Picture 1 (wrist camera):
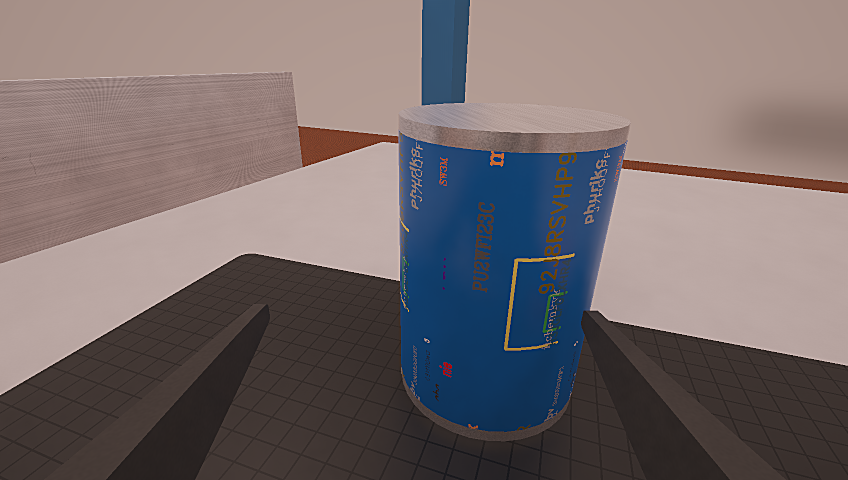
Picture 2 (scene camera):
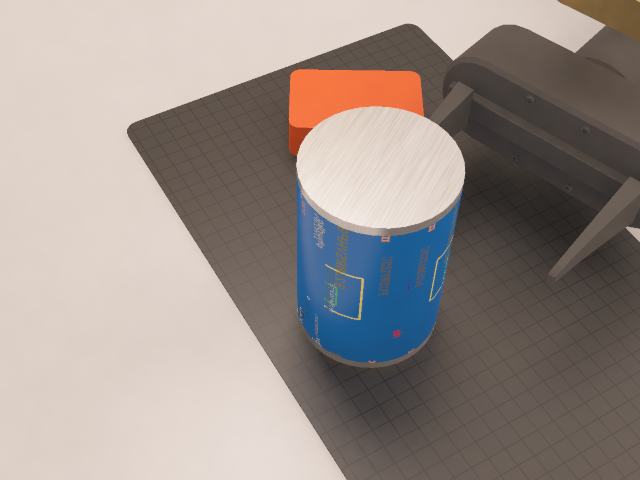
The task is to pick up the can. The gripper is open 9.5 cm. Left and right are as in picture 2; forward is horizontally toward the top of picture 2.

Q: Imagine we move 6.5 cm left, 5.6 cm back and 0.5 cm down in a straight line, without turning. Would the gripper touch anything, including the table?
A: Yes
